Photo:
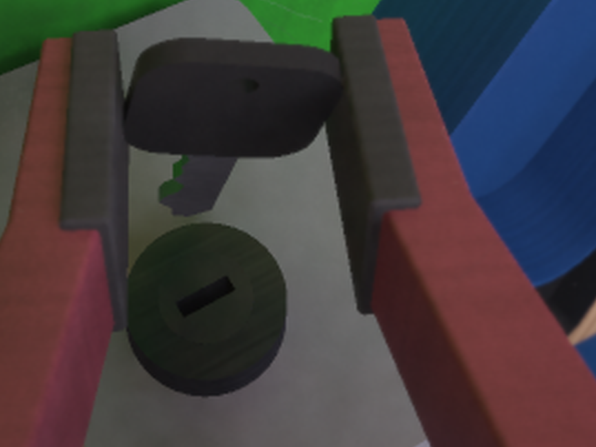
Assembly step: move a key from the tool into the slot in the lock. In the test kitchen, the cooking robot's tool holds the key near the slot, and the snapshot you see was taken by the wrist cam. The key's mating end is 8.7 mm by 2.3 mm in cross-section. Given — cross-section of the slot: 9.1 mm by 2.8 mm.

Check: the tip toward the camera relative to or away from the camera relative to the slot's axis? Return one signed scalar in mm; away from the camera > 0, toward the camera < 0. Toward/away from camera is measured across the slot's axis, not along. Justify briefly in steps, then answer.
Tip at [180, 208], slot at [205, 296]
Gap along the axis ≈ 6.4 mm
Pushed straight in, it lands at [181, 230]
Its miss has a component of 66.3 px away from the camera
Scale that way ≈ 5.92 px/mm
Offset = 66.3 / 5.92 = 11.2 mm
Answer: +11.2
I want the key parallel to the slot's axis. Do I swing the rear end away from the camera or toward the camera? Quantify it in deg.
Away, 11 degrees
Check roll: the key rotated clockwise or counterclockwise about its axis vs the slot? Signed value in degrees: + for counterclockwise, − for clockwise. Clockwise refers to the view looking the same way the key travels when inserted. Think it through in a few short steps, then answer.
Across its tip, its midline runs from [172, 208] to [188, 209]
Matched to the slot, that would run from [173, 212] to [187, 205]
So it's rolled about 26° clockwise
Answer: -26
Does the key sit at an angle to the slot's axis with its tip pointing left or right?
Left
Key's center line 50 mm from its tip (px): [251, 54]
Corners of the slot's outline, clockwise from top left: [175, 302], [227, 275], [235, 290], [183, 318]
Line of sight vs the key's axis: 23 degrees
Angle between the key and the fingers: 77 degrees
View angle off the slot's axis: 28 degrees
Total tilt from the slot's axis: 16 degrees
